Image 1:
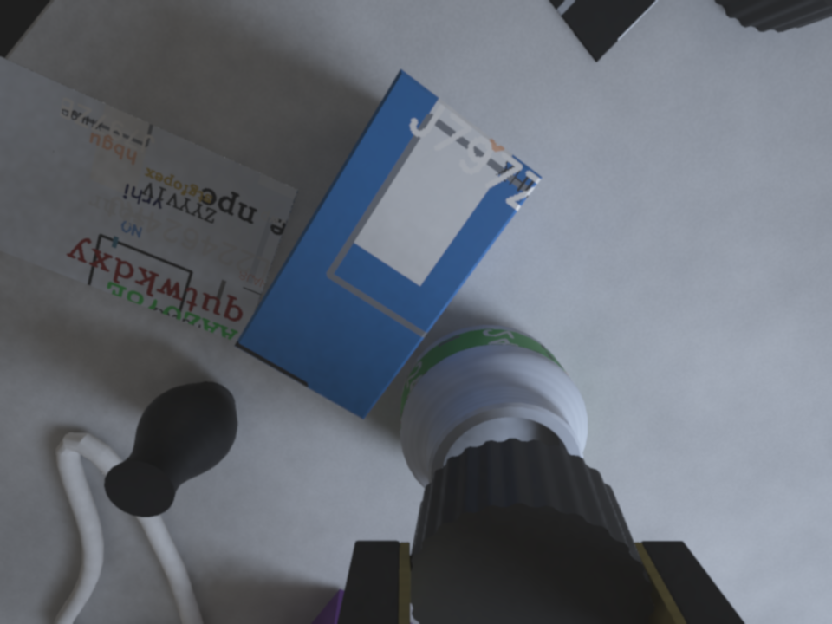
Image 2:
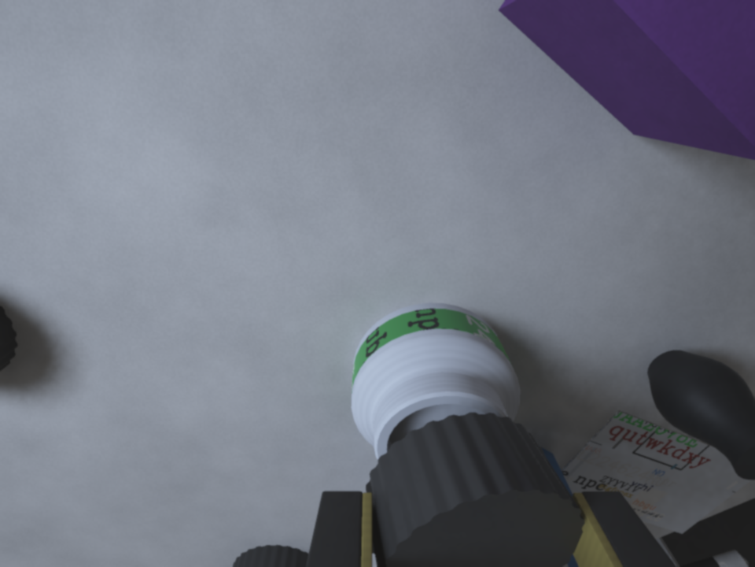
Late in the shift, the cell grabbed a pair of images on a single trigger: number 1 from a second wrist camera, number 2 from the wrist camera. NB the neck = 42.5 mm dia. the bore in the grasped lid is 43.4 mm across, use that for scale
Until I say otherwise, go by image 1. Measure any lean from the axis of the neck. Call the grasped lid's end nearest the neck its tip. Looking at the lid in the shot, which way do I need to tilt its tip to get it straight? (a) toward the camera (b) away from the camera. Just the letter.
a
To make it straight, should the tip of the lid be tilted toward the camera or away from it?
The tip should be tilted 3° toward the camera.
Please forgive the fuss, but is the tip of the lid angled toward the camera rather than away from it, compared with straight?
No
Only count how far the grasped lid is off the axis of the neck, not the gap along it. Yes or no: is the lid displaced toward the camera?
No
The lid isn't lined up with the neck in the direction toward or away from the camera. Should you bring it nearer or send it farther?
Nearer
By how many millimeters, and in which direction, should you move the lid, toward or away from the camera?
3.6 mm toward the camera
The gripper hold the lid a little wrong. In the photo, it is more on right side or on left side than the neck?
Left side
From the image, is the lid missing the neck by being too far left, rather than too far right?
Yes
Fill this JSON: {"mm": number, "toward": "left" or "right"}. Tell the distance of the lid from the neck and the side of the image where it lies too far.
{"mm": 1.2, "toward": "left"}
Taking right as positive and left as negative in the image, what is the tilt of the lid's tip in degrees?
9°
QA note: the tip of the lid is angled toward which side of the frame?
Right
